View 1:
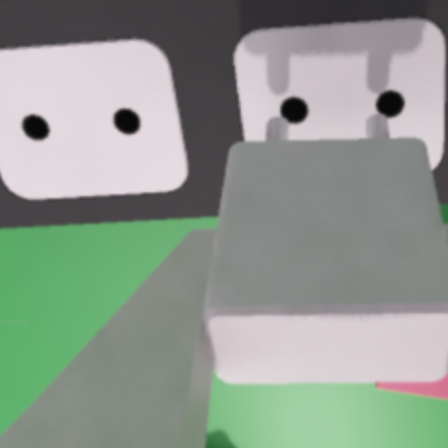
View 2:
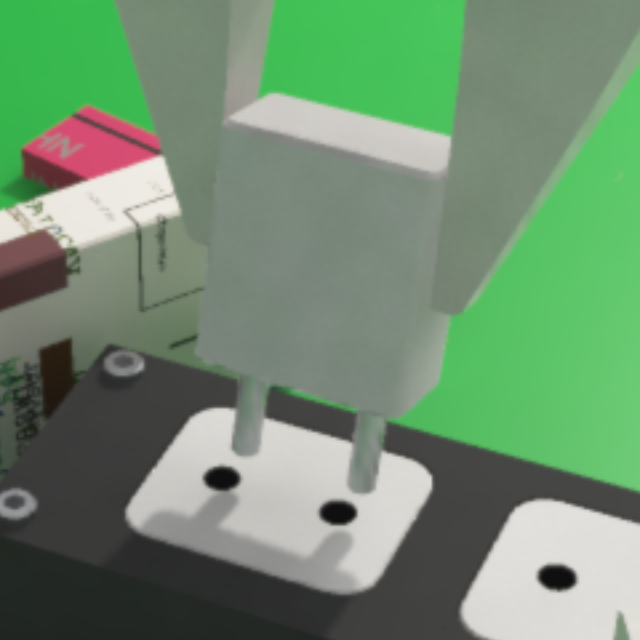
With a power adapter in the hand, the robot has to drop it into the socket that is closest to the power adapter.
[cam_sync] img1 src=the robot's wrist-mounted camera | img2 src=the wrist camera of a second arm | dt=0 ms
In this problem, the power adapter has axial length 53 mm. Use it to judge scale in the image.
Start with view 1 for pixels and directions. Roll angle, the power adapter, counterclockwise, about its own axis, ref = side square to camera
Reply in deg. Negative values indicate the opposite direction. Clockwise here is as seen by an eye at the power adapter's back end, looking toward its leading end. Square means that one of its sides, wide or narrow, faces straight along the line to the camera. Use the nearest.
0
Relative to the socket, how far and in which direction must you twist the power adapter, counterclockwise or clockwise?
Twist it 3° counterclockwise.
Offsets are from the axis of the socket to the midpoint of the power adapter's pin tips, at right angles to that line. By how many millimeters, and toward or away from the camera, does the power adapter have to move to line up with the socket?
1 mm toward the camera.
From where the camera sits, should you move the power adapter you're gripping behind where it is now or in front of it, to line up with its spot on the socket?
In front
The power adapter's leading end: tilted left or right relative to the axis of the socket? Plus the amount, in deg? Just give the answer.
0 degrees
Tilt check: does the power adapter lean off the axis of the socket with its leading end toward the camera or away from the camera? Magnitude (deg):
toward, 15 degrees
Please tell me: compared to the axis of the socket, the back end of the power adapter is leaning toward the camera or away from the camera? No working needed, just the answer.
away
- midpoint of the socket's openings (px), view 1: (341, 107)
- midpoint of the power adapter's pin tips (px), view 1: (327, 123)
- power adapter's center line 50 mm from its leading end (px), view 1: (331, 334)
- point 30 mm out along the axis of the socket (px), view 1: (345, 168)
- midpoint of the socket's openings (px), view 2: (279, 495)
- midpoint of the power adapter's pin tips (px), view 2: (302, 470)
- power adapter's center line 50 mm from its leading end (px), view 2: (348, 149)
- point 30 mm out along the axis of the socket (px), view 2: (283, 336)
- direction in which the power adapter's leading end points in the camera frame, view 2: [-0.08, 0.85, 0.51]
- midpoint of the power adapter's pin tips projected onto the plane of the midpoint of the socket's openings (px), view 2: (301, 495)
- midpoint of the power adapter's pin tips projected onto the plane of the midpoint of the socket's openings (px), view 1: (327, 114)
